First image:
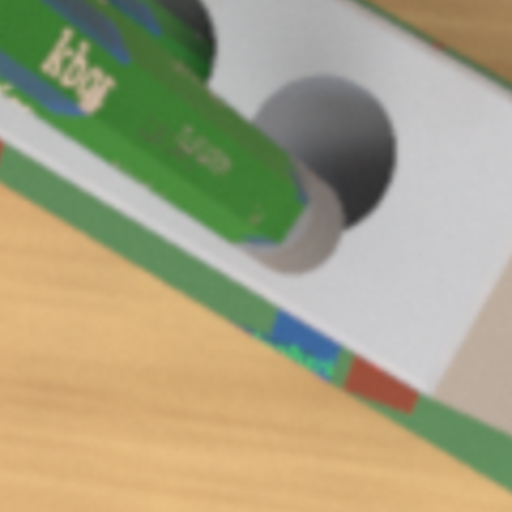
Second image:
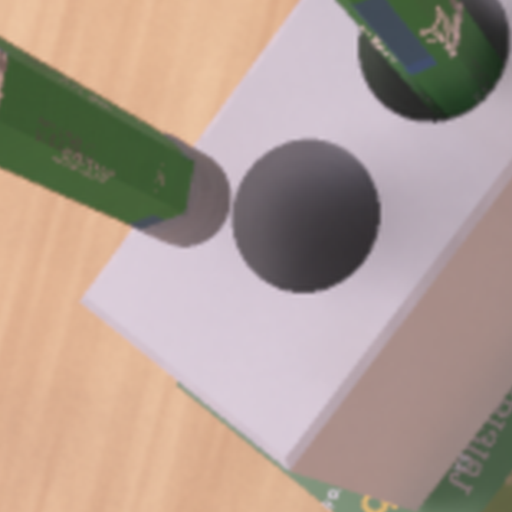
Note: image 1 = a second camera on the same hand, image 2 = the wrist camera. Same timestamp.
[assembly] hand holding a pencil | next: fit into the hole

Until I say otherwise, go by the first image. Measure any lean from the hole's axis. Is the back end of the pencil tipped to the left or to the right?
right
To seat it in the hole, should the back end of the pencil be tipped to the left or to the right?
left
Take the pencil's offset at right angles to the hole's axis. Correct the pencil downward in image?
No
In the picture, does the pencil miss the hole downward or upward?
It misses downward in the picture.
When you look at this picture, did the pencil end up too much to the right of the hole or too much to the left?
right
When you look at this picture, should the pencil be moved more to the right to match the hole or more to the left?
left
